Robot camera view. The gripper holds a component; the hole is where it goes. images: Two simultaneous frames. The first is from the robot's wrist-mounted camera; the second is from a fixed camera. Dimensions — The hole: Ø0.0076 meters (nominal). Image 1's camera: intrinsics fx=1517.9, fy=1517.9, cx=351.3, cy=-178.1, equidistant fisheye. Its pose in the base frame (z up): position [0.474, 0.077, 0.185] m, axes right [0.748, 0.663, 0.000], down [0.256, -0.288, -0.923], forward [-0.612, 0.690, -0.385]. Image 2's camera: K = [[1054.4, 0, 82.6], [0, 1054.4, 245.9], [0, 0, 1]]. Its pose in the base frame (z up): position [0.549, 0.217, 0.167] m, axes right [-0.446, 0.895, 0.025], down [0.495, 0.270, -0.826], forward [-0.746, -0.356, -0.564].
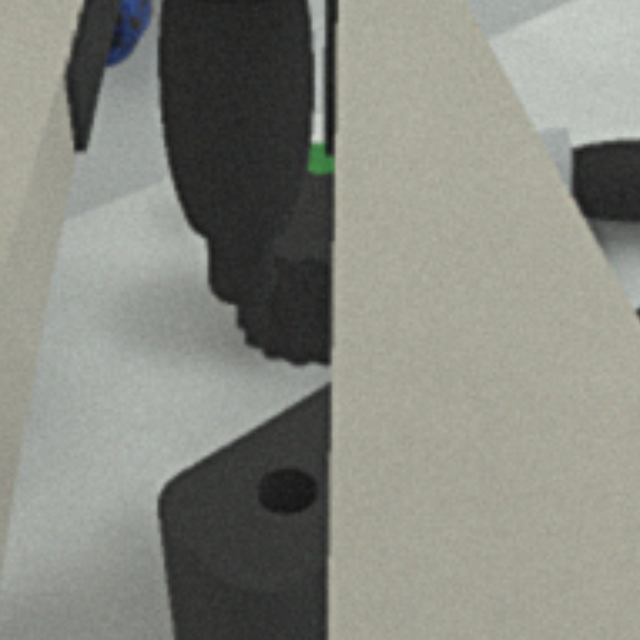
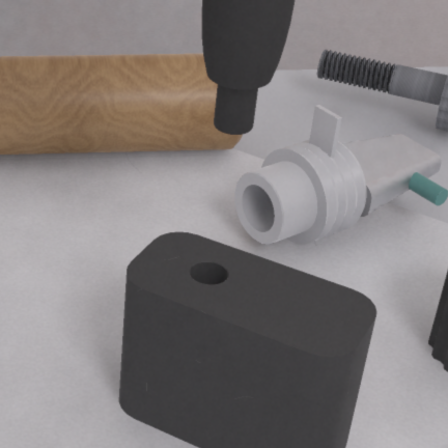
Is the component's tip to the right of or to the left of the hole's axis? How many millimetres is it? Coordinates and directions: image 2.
Right, 1.4 mm
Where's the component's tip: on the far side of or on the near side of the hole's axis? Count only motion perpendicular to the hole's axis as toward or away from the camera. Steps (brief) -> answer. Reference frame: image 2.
Image 2: tip at (233, 125), hole at (208, 272)
Image 1: tip at (242, 285), hole at (286, 490)
Let g be the gap along the axis, d the offset away from image 2's camera, and s the offset to the right in image 2
s ≈ 1.4 mm
In image 2 it looks 27.6 mm out along the axis: 0.82 g + 0.58 d = 27.6
In image 1 it looks -4.1 mm across the axis (right is positive): -0.88 d + 0.47 s = -4.1
Solving: g = 29.8 mm, d = 5.4 mm
Final answer: Far side
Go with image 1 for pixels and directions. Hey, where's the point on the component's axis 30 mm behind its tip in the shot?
(236, 56)
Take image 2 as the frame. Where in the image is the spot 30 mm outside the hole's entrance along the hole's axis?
(224, 138)
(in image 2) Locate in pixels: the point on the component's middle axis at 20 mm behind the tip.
(245, 24)
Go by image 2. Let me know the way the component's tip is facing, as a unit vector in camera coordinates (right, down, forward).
[-0.02, 0.81, 0.58]
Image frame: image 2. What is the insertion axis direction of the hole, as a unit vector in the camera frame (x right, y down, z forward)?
[-0.03, 0.83, 0.56]
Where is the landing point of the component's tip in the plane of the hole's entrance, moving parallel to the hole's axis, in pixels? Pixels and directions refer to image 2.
(217, 258)
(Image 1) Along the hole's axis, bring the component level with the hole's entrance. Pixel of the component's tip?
(252, 469)
